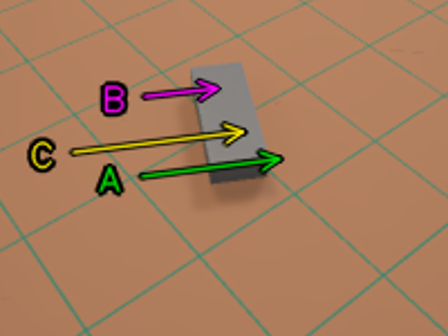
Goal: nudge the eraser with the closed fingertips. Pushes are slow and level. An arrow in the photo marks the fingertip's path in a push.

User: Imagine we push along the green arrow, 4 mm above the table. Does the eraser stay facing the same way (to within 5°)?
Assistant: No
